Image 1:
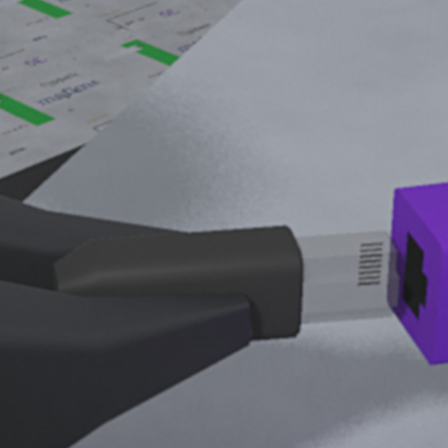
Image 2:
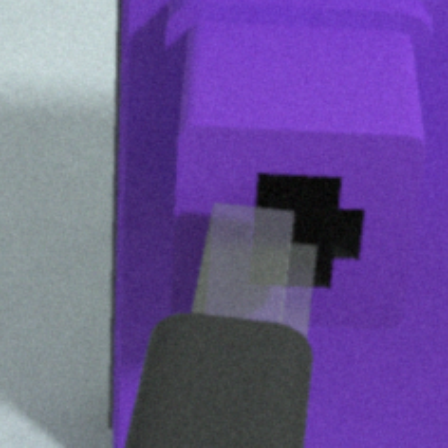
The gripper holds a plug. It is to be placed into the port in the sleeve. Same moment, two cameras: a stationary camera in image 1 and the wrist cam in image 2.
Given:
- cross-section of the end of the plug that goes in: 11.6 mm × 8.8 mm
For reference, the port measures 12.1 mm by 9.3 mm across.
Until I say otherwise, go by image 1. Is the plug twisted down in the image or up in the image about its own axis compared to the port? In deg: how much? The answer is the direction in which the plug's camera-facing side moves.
Down, 1°

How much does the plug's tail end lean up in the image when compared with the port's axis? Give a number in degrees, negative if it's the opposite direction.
3

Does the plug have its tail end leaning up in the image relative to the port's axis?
Yes

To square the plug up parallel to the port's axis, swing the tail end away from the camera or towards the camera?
Towards

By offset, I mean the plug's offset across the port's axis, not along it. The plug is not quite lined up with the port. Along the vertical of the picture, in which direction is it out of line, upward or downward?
Upward

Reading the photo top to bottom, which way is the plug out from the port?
Toward the top

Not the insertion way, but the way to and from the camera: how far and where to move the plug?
4 mm closer to the camera

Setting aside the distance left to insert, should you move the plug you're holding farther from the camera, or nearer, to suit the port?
Nearer
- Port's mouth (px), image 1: [413, 275]
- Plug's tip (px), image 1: [390, 273]
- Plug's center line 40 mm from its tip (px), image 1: [132, 293]
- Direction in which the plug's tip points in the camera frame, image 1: [0.99, -0.07, 0.11]
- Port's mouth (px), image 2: [294, 231]
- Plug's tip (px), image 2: [249, 260]
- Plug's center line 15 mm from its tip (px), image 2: [227, 390]
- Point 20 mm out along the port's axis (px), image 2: [296, 407]
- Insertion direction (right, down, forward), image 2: [-0.03, -0.48, 0.88]
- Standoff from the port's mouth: 2 mm
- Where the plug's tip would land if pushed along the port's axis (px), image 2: [249, 242]
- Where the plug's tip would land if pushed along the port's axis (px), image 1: [403, 271]
